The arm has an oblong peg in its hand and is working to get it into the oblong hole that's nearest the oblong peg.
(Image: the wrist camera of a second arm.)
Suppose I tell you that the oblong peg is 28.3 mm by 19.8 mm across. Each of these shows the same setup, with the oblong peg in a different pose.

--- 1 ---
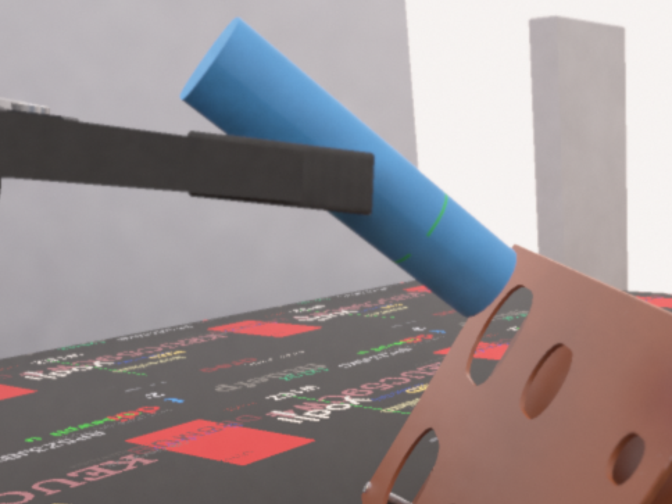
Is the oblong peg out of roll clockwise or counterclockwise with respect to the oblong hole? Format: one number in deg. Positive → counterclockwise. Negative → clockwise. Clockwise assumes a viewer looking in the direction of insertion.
0
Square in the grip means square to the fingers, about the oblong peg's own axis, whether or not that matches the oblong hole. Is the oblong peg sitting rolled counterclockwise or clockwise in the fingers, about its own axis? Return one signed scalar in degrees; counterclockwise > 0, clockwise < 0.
1
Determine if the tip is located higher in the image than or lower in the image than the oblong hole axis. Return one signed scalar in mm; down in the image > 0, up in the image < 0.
-13
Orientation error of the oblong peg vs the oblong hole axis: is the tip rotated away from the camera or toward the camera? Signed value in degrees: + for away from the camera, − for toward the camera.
11
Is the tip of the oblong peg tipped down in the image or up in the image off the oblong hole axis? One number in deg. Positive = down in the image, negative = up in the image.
6

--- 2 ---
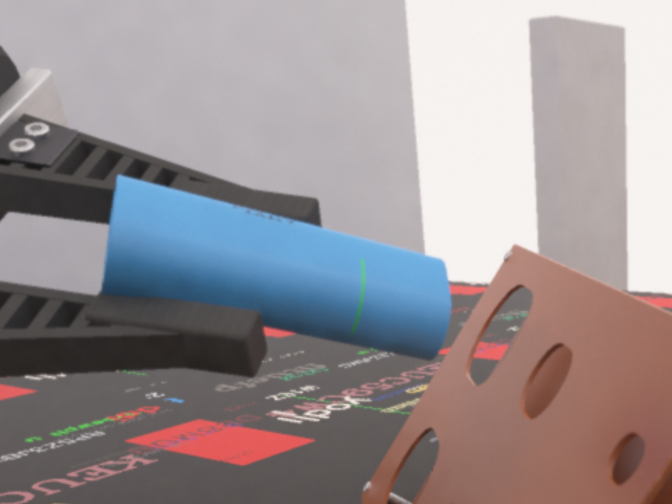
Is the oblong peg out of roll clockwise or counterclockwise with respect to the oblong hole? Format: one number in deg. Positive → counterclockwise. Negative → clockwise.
-34
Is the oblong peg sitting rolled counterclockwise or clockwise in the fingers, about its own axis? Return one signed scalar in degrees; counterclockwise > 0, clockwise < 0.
0
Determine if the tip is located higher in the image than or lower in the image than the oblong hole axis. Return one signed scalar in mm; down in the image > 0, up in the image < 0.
-1
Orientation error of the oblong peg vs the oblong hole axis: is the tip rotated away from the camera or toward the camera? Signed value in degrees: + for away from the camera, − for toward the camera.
9
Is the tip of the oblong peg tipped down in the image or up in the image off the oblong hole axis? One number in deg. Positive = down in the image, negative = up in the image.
-18
